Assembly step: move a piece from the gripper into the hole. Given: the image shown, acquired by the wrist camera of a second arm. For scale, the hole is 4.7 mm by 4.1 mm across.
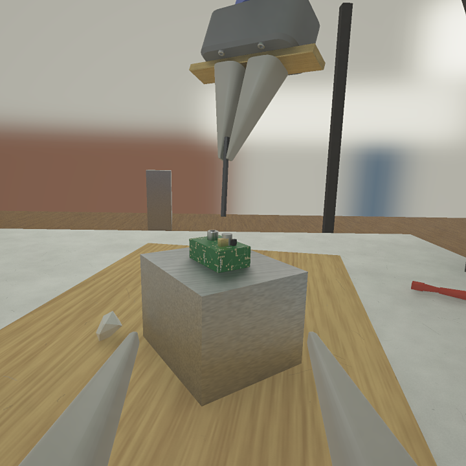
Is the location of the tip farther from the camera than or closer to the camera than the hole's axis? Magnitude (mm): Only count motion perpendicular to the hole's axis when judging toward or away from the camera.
Can't tell exactly from this view: somewhere between 12.0 mm closer and 2.0 mm farther. A closer look or another angle would help.

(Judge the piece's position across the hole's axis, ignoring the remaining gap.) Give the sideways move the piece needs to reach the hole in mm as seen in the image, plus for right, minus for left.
-7.3 mm

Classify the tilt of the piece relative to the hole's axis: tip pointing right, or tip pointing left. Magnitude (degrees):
Left, 2°

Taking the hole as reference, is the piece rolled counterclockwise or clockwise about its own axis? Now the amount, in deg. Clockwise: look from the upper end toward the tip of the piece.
Hard to tell from this view: probably between 47° clockwise and 29° counterclockwise. I'd look again from closer, or from another side.

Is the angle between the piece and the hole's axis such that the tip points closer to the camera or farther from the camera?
Closer

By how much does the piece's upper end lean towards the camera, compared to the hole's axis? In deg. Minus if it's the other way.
-14

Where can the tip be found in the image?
[223, 216]

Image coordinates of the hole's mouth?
[212, 230]

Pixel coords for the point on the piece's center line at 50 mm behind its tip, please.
[226, 146]

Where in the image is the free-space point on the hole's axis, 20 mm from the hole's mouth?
[213, 202]

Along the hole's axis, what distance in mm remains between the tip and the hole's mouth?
10.5 mm

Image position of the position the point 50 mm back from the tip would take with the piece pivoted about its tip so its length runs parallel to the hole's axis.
[224, 143]

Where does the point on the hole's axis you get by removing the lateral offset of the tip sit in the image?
[212, 216]

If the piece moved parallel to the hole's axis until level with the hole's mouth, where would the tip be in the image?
[223, 231]
